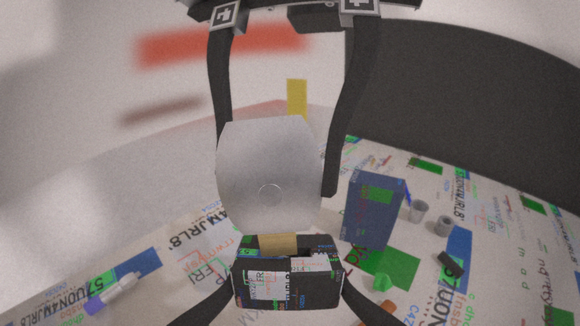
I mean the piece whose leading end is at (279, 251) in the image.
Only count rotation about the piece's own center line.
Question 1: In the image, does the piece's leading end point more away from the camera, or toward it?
away
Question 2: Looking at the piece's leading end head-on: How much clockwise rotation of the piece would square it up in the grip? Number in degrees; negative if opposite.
-21
